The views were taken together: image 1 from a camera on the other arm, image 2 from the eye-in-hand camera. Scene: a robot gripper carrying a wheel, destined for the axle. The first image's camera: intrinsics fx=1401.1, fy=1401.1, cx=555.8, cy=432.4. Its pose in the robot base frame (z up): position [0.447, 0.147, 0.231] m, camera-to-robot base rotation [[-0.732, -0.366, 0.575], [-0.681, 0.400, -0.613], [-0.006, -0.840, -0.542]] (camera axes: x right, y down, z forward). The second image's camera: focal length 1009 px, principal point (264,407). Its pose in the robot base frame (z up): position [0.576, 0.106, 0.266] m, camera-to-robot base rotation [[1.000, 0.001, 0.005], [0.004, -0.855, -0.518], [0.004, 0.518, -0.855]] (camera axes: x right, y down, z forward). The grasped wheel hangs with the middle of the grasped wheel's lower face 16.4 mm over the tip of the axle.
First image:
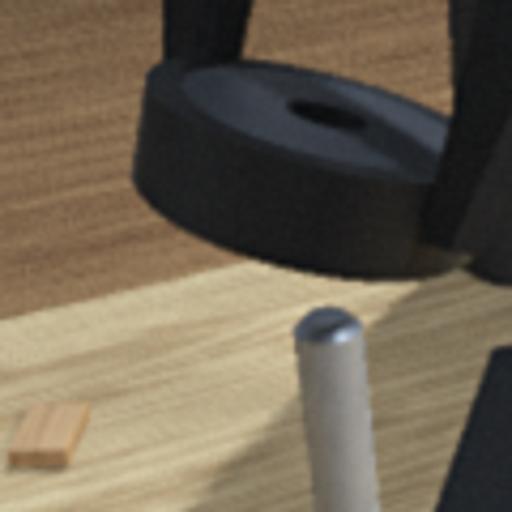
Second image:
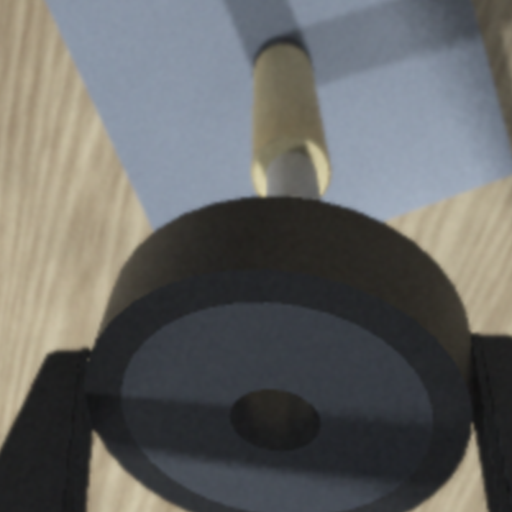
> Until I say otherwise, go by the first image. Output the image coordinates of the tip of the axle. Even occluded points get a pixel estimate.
(326,315)

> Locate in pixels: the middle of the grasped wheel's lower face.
(306,213)

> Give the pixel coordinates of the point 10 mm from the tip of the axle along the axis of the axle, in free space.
(318,246)

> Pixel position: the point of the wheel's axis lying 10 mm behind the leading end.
(322,136)

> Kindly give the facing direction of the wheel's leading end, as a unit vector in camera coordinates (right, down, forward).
[-0.27, 0.86, 0.42]

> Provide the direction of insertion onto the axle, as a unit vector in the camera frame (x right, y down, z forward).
[0.01, 0.84, 0.54]

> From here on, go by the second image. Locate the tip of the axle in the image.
(302,305)

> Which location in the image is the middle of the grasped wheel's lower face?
(287,342)

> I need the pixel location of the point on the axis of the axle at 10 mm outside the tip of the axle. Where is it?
(305,340)

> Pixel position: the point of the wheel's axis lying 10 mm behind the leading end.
(277,404)

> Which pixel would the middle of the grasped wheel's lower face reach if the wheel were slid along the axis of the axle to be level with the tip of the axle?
(284,284)

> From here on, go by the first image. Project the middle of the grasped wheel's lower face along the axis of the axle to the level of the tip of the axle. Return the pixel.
(319,330)

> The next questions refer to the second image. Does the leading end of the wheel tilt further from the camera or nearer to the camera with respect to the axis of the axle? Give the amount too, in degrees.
15 degrees nearer

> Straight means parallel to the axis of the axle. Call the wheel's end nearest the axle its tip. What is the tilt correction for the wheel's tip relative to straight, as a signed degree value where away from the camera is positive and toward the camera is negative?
+15°

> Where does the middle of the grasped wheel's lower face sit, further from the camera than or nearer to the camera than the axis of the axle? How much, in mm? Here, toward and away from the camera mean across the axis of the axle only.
3.3 mm nearer

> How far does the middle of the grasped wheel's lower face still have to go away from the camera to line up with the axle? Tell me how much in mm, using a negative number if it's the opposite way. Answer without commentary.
3.3

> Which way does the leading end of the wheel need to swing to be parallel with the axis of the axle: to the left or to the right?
left

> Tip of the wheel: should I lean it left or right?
Left.

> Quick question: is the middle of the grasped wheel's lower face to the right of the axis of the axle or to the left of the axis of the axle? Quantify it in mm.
2.1 mm left

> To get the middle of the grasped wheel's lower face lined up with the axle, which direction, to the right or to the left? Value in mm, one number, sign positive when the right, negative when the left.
2.1

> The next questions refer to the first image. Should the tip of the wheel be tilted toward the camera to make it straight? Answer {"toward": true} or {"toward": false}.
{"toward": false}

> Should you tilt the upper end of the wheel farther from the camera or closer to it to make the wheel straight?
closer
